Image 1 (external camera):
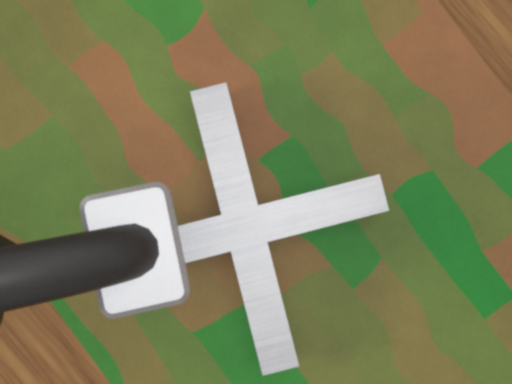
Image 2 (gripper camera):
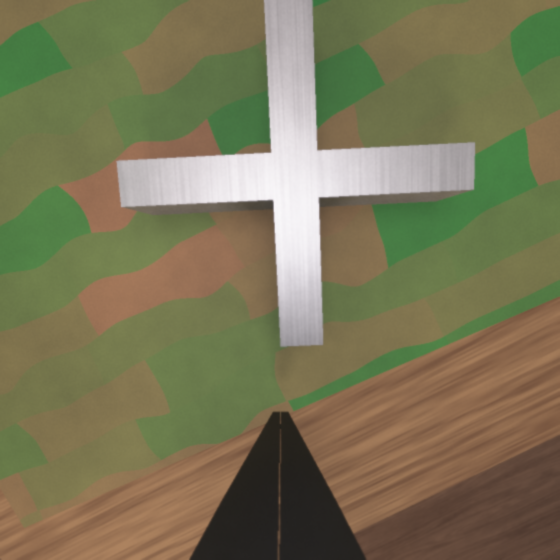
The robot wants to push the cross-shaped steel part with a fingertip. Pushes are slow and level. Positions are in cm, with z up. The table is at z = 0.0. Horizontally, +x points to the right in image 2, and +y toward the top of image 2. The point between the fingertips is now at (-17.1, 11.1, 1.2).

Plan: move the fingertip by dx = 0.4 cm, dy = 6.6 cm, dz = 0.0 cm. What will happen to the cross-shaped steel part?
It slides along with almost no turn.
